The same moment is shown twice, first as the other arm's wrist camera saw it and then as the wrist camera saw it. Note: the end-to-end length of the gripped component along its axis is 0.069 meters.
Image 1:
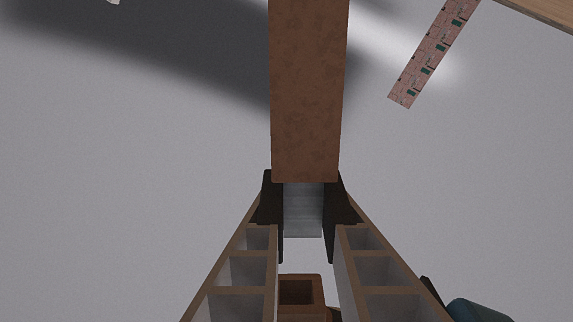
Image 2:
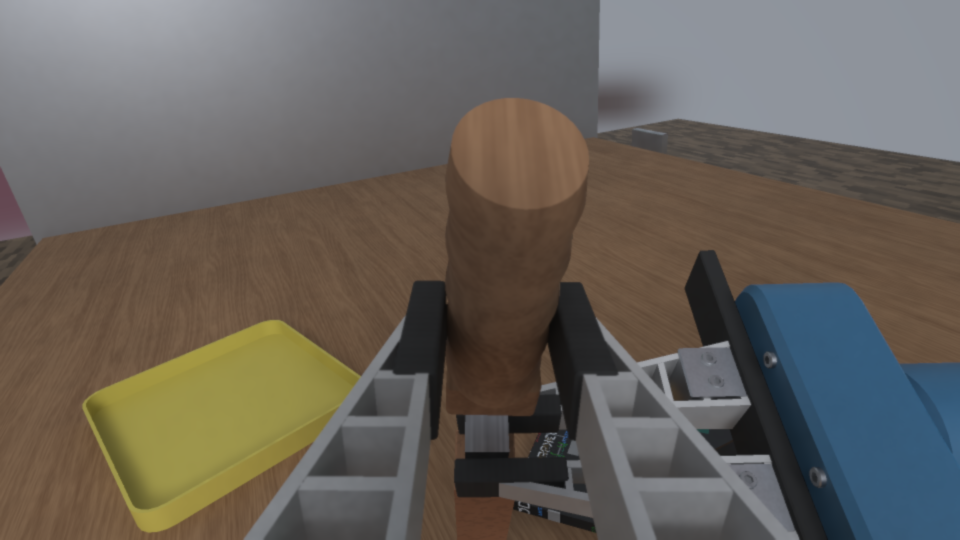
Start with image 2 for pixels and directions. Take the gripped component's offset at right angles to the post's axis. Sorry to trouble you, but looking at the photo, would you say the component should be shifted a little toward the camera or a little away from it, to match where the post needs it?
toward

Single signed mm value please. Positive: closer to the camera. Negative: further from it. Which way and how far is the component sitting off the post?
-2

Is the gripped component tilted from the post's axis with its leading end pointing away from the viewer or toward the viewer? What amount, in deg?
0°

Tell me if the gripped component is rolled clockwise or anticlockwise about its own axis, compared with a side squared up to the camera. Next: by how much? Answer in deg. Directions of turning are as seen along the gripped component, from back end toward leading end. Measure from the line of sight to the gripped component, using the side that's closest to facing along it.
7° anticlockwise
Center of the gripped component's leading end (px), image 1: (296, 291)
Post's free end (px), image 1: (301, 227)
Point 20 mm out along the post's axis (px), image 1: (300, 272)
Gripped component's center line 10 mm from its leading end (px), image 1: (295, 311)
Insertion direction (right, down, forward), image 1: [0.00, -0.93, -0.37]
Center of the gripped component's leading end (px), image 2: (489, 375)
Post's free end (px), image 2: (486, 430)
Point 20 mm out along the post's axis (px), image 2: (488, 398)
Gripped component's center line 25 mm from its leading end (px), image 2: (497, 318)
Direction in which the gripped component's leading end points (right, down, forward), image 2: [-0.05, 0.64, 0.76]
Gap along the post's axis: 29 mm
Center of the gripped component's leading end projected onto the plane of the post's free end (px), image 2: (486, 425)
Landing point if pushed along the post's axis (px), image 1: (297, 227)

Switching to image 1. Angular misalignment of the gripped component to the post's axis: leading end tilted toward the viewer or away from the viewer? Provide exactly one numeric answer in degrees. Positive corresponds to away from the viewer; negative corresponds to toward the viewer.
2
